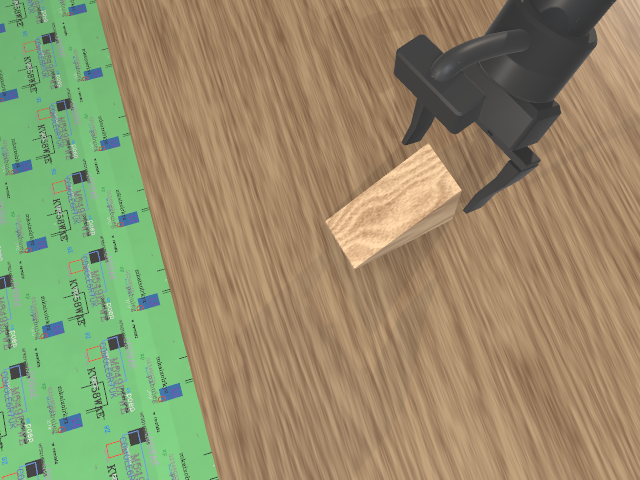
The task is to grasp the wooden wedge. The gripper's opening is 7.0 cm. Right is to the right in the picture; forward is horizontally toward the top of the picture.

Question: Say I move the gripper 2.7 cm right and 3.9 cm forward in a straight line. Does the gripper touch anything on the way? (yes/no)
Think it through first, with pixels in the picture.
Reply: Path of the gripper's tip: (440, 174) to (472, 131)
Height above the table: 3.1 cm to 3.1 cm
Nothing is in the way.
Answer: no
